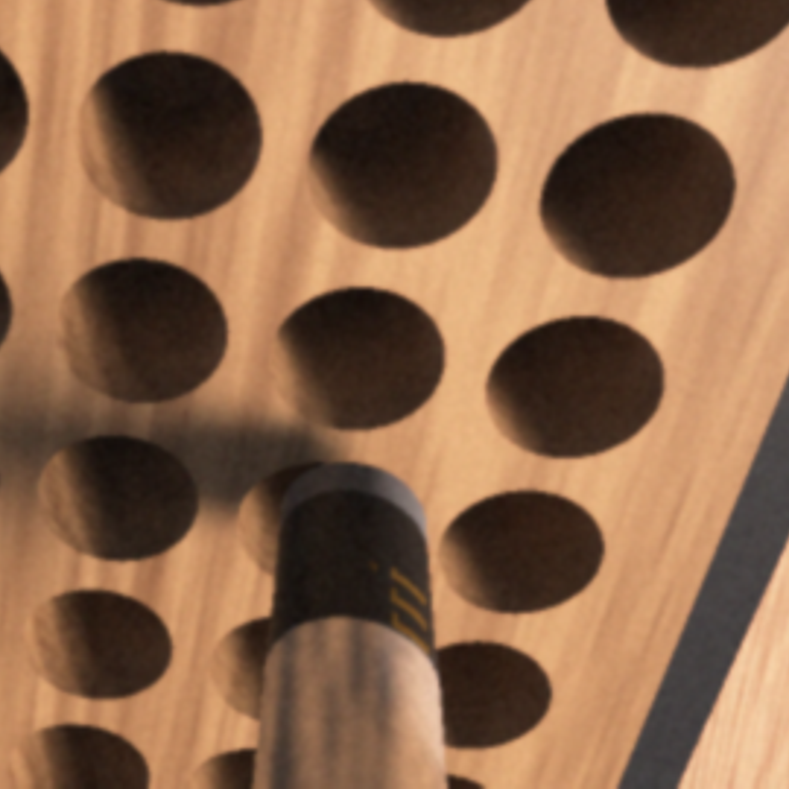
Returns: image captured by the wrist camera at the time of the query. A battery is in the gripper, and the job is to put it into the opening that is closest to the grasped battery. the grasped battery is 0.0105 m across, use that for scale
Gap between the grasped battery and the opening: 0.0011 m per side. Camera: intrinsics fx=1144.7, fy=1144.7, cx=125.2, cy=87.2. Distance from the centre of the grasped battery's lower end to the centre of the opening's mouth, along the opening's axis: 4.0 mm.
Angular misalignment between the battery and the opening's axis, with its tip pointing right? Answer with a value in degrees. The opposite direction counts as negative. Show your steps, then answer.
Tip at x=352, y=518
20 mm back along its center line: x=349, y=754
If it were straight, that would be at x=394, y=775
The difference has a component of 41.1 px left
At about 17.69 px/mm, that's 41.1 / 17.69 = 2.3 mm
Its rear end leans asin(2.3 / 20) = 7° that way, so its tip points right
Answer: 7
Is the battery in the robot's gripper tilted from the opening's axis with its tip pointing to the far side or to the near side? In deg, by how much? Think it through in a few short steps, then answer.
If it were straight, the battery would be seen about 44° from end-on
It's seen about 39° from end-on
Its rear end leans 44 - 39 = 5° to the near side, so its tip points to the far side
Answer: Far side, 5 degrees
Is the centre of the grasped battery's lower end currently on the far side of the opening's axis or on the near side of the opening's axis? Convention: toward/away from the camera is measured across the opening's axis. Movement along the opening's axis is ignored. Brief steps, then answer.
Tip at x=352, y=518, opening at x=318, y=526
Gap along the axis ≈ 4.0 mm
Pushed straight in, it lands at x=346, y=479
Its miss has a component of 44.2 px to the near side
Scale that way ≈ 10.12 px/mm
Offset = 44.2 / 10.12 = 4.4 mm
Answer: Near side
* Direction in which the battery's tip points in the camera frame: [0.19, -0.32, 0.93]
